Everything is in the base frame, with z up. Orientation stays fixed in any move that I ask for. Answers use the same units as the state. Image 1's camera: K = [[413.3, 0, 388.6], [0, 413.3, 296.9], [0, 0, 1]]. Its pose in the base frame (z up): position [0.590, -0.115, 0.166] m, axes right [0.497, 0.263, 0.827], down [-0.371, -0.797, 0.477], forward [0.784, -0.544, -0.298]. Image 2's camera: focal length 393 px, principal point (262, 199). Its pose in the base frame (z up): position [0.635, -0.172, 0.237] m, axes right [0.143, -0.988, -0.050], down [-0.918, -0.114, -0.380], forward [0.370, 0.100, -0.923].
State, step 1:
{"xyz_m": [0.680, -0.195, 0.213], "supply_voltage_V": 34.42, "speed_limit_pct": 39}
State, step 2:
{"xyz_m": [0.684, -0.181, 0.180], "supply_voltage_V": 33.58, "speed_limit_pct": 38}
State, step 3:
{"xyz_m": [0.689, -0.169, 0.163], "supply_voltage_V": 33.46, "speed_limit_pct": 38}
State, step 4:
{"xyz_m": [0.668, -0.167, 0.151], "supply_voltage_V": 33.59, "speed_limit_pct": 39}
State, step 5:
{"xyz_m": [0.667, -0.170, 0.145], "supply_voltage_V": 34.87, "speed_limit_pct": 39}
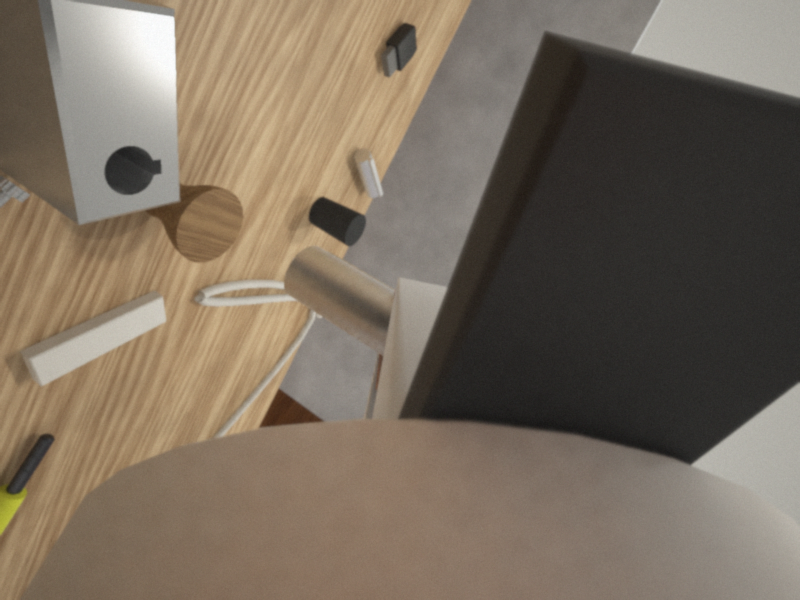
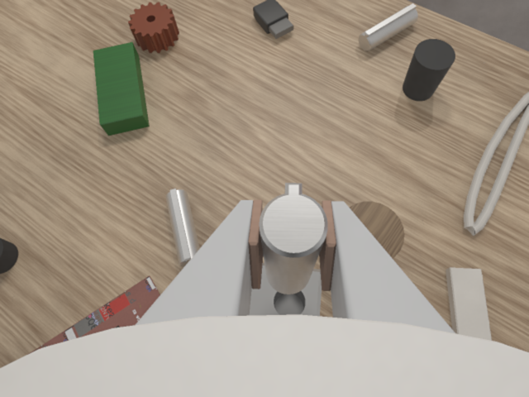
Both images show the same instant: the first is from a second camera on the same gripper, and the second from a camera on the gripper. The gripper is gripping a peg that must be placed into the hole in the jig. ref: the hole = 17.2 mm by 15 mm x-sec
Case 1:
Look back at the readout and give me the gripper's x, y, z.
[0.667, -0.170, 0.145]
